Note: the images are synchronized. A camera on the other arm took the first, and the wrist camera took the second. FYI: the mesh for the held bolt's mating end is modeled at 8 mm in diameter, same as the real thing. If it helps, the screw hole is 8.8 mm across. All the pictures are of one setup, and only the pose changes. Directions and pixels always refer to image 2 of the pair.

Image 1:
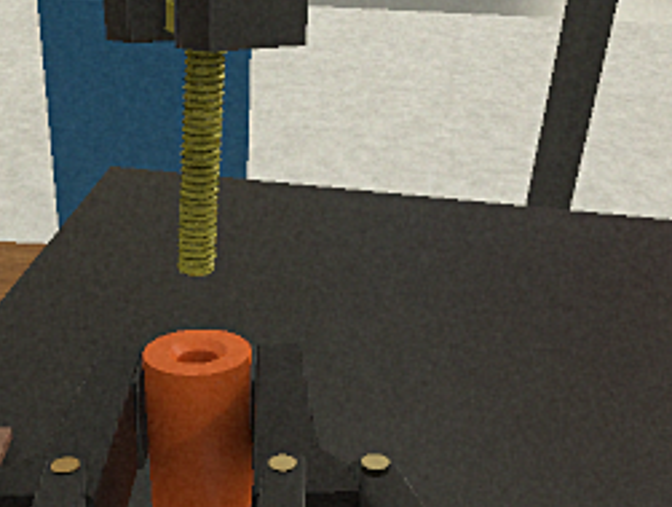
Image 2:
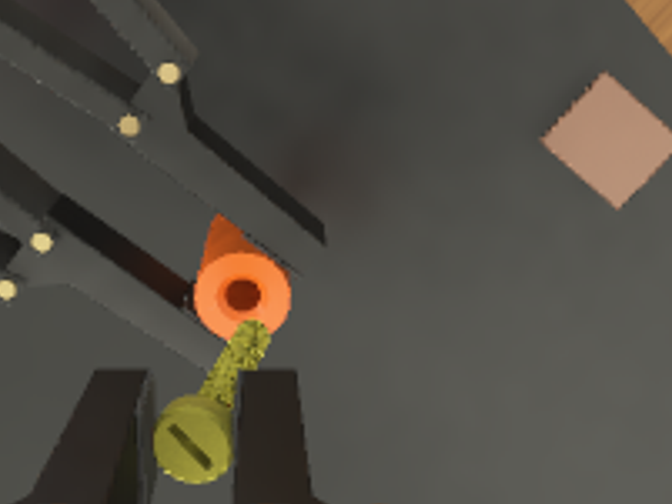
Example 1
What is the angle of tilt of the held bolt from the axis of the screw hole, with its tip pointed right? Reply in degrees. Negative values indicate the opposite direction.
10
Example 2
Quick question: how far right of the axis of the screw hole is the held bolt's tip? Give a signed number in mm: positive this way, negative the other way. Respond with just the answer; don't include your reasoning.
3
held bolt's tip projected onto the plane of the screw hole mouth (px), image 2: (255,307)
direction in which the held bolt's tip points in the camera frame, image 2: [0.13, -0.32, 0.94]

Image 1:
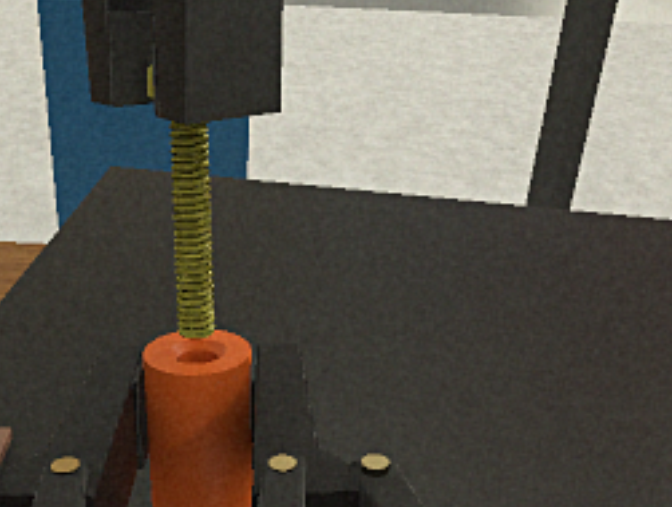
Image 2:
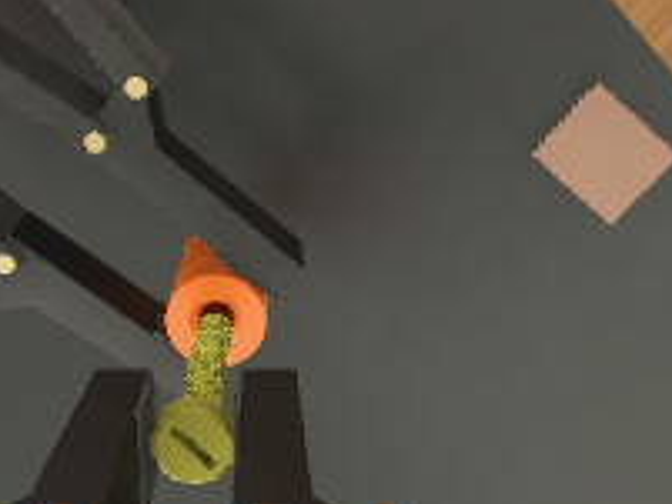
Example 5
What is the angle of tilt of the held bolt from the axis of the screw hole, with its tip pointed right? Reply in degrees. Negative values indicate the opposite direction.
0
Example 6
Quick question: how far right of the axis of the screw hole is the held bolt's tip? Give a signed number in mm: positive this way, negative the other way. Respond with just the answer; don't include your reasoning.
0
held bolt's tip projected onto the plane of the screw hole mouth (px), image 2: (215,321)
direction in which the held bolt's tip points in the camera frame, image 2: [-0.04, -0.35, 0.94]

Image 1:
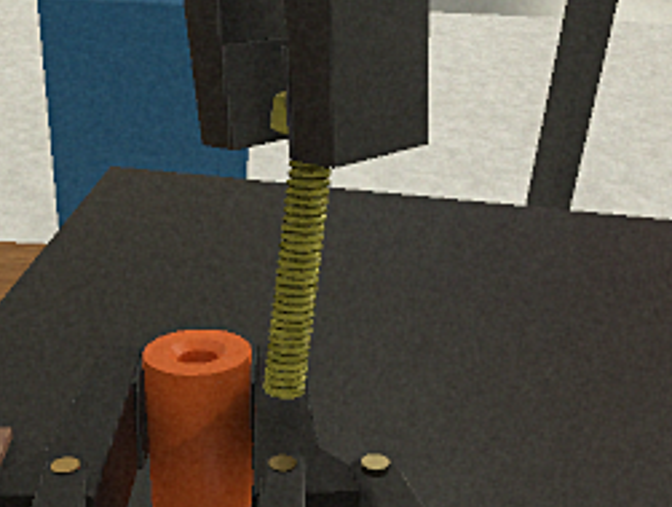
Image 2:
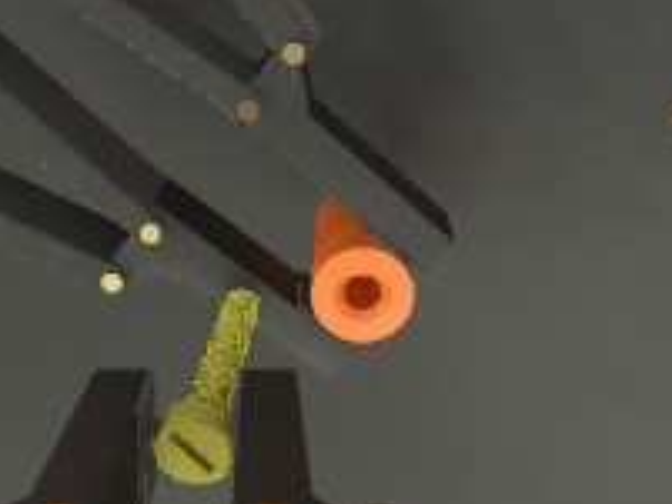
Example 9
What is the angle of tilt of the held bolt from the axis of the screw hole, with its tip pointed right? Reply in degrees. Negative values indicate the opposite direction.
4
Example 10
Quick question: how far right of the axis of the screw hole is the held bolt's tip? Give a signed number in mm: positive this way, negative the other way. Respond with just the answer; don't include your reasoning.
-26
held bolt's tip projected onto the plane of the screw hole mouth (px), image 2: (243,301)
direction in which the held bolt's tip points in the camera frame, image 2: [0.09, -0.47, 0.88]
